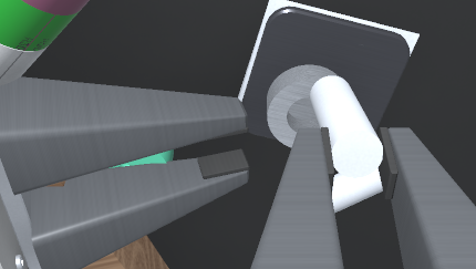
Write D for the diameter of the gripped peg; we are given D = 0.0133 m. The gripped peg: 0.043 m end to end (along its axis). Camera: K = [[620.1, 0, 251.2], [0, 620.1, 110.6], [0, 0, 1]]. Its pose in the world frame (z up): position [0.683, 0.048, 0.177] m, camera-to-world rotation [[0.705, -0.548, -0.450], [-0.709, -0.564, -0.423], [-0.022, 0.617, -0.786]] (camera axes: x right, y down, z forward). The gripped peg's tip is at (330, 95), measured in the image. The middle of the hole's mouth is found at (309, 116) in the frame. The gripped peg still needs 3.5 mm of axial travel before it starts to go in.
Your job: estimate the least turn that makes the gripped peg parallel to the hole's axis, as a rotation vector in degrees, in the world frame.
[7, -9, 0]
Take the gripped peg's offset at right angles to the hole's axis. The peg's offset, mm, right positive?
7.9 mm
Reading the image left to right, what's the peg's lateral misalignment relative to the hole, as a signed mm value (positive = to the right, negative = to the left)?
+7.9 mm
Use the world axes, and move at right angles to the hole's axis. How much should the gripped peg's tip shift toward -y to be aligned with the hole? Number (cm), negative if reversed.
0.29
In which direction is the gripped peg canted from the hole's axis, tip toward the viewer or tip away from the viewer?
Away
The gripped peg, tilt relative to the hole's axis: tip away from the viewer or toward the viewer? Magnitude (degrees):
Away, 11 deg
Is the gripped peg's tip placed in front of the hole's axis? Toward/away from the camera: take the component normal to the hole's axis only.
Yes
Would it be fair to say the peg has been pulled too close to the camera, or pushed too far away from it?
pulled
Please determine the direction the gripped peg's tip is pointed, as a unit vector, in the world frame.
[-0.24, -0.16, -0.96]
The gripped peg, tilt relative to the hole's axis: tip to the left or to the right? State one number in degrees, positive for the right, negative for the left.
-4
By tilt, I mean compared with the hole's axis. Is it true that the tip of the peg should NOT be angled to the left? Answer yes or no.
yes
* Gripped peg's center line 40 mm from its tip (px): (354, 149)
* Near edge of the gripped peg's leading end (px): (327, 76)
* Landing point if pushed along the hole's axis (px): (329, 89)
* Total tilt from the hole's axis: 11 deg
